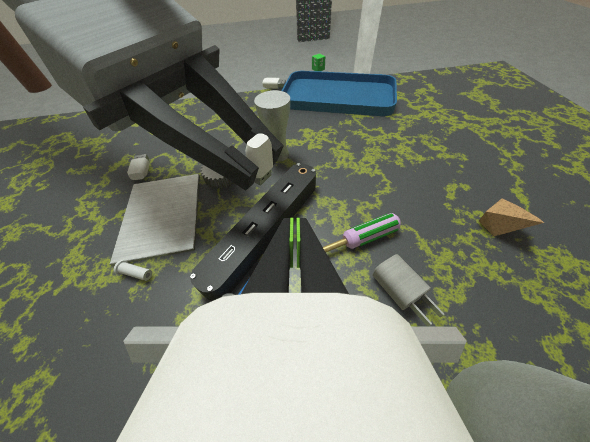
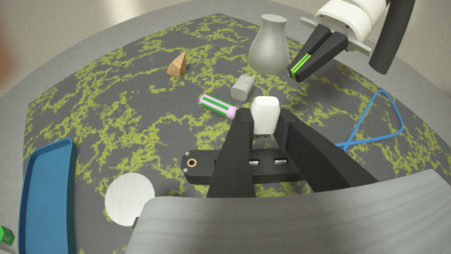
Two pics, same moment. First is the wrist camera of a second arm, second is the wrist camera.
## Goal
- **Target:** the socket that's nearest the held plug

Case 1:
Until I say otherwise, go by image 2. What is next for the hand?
Tilt the held plug's top 4° closer to the camera, pivoting on its bottom. Shift the held plug 2 mm left and 1 mm closer to the camera. Then slide it straight in.
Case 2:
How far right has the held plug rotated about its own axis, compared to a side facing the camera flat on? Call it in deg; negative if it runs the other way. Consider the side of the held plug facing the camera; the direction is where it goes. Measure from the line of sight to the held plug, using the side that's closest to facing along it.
16
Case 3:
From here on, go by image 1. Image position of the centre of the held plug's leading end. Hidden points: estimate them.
[262, 178]
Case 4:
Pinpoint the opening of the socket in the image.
[269, 207]
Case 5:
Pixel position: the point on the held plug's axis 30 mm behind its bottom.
[258, 149]
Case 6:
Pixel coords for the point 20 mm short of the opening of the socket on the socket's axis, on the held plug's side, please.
[266, 192]
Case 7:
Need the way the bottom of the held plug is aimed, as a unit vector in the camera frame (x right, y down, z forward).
[-0.02, 0.56, 0.83]
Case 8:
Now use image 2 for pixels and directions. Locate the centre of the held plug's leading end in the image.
[260, 137]
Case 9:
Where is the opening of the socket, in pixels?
[252, 162]
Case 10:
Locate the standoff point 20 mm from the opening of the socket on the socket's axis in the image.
[254, 151]
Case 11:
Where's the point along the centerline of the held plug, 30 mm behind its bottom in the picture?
[265, 109]
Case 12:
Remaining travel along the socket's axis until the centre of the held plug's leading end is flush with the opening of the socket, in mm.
39 mm
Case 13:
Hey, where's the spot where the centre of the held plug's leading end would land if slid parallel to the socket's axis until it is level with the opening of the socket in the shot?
[254, 161]
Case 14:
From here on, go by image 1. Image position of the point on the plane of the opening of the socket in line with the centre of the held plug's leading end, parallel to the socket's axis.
[269, 208]
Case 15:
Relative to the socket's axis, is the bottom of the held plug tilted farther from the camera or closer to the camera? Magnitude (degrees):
farther, 3°
